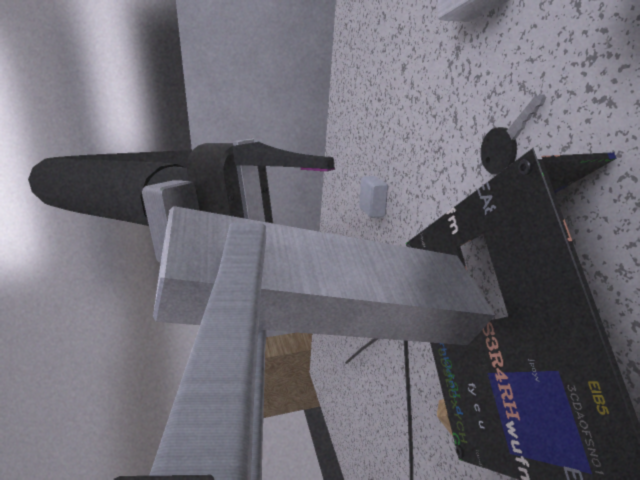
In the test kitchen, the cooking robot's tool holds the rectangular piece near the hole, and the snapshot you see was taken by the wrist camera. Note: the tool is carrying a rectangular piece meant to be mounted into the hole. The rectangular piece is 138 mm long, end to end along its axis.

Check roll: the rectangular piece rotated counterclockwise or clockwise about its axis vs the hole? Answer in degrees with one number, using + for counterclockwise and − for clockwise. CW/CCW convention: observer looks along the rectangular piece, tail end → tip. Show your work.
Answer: Across its tip, its midline runs from [453, 311] to [475, 285]
Matched to the hole, that would run from [450, 302] to [478, 295]
So it's rolled about 31° counterclockwise
Final answer: +31
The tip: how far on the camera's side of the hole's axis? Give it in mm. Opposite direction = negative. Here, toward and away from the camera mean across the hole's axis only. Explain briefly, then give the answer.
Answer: Tip at [464, 298], hole at [480, 278]
Gap along the axis ≈ 6.9 mm
Pushed straight in, it lands at [476, 297]
Its miss has a component of 7.4 px away from the camera
Scale that way ≈ 1.28 px/mm
Offset = 7.4 / 1.28 = 5.8 mm
Final answer: -5.8
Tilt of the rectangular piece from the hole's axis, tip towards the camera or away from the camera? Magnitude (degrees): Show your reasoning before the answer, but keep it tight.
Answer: If it were straight, the rectangular piece would be seen about 57° from end-on
It's seen about 48° from end-on
Its tail end leans 57 - 48 = 9° towards the camera, so its tip points away from the camera
Final answer: Away, 9°
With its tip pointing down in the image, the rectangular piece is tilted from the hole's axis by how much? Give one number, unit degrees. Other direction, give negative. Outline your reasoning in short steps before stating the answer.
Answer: Tip at [464, 298]
50 mm back along its center line: [374, 287]
If it were straight, that would be at [368, 313]
The difference has a component of 25.0 px up in the image
At about 2.28 px/mm, that's 25.0 / 2.28 = 11.0 mm
Its tail end leans asin(11.0 / 50) = 13° that way, so its tip points down in the image
Final answer: +13
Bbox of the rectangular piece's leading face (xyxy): [439, 259, 494, 341]
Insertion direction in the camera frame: [0.96, -0.10, 0.27]
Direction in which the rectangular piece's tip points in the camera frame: [0.92, 0.15, 0.37]
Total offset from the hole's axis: 10.2 mm
